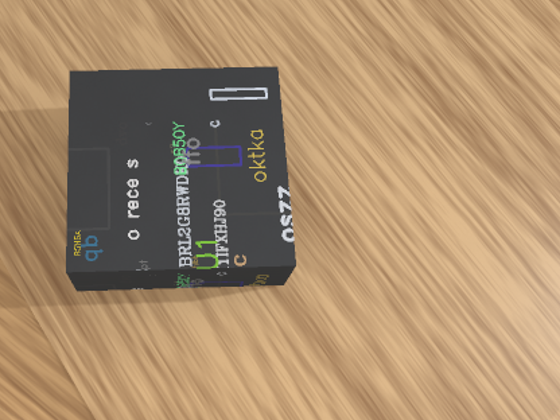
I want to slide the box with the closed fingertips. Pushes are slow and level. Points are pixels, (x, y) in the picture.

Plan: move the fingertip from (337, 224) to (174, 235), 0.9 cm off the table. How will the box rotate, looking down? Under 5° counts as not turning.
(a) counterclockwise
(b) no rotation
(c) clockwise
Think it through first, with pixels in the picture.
In the picture, it goes mostly left.
The center of mass is at (177, 178).
The push's line passes below the center of mass.
Pushing left, below the center of mass, turns it clockwise.
Answer: c
